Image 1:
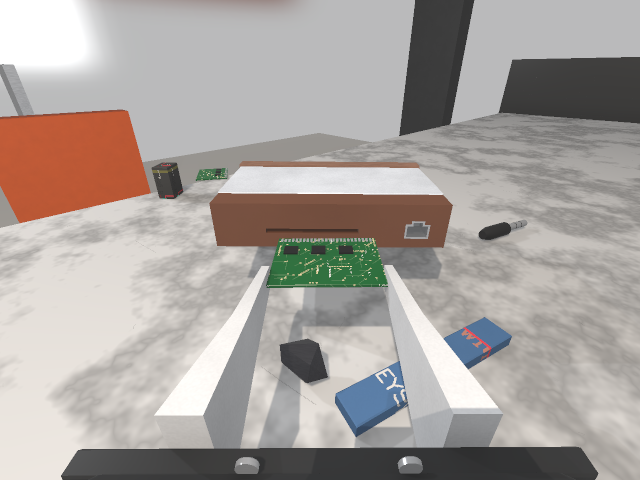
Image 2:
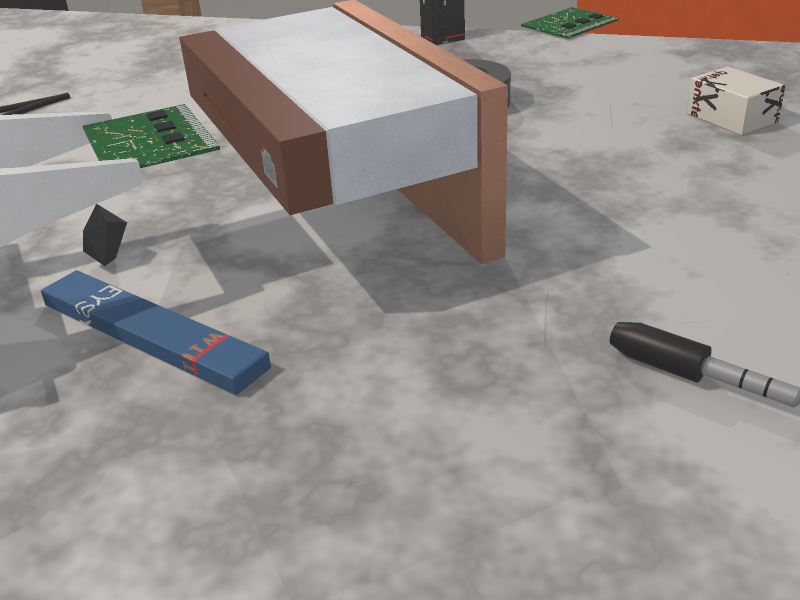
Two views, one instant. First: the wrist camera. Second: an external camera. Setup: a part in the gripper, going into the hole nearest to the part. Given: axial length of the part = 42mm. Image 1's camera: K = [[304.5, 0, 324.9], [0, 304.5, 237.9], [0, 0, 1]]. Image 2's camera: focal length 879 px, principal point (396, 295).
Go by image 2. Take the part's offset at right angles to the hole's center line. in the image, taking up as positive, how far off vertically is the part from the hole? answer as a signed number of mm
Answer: -3 mm

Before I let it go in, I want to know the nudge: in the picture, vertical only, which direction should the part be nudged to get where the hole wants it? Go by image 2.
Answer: Up

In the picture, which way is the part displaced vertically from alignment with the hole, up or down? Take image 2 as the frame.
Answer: Down

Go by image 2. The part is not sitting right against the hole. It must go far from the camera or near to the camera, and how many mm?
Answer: Far from the camera, by 8 mm.
